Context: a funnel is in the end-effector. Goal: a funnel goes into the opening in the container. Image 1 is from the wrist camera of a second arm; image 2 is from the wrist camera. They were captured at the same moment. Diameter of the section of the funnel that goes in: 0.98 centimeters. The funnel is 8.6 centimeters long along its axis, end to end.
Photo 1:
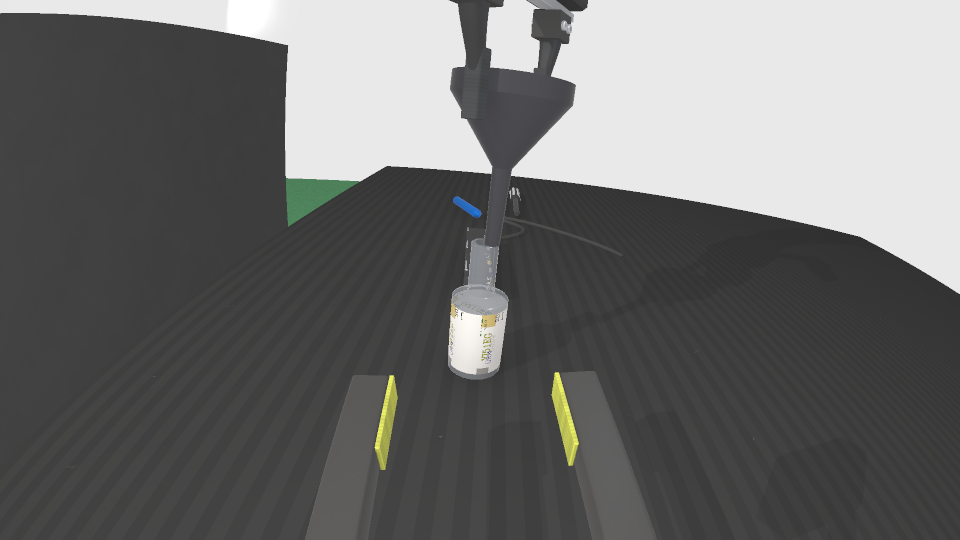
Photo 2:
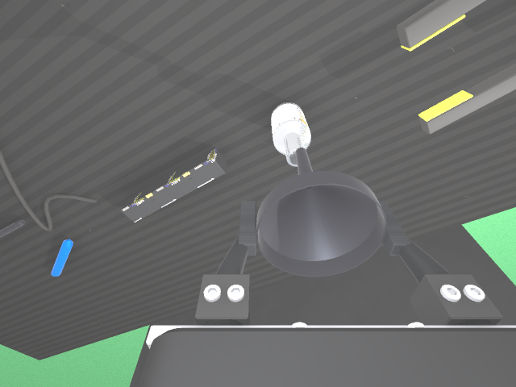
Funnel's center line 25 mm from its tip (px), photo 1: [498, 197]
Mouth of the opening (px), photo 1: [485, 242]
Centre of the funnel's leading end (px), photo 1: [491, 244]

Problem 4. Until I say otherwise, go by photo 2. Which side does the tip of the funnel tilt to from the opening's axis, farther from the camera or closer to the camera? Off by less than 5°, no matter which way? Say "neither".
neither
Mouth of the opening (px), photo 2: [296, 158]

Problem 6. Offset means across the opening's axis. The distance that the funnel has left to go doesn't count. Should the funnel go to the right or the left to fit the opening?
It should go to the left.

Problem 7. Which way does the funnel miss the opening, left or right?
right
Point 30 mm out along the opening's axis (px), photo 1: [490, 187]

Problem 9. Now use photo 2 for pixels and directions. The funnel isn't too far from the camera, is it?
No, it isn't.

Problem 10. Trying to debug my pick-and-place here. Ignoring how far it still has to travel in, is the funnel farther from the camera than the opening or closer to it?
Closer
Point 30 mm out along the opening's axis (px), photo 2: [301, 180]
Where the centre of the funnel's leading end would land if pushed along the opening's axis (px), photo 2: [300, 151]
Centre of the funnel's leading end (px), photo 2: [301, 152]
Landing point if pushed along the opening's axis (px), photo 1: [491, 246]
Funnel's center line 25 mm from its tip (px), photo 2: [304, 169]

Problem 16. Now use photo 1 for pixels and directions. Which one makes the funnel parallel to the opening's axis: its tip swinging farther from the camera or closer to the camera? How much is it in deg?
1° farther

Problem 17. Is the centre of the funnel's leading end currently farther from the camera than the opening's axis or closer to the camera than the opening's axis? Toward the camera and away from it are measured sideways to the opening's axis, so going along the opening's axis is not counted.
Closer

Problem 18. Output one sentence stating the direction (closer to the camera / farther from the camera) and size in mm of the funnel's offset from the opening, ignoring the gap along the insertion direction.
The funnel is 5 mm closer to the camera.
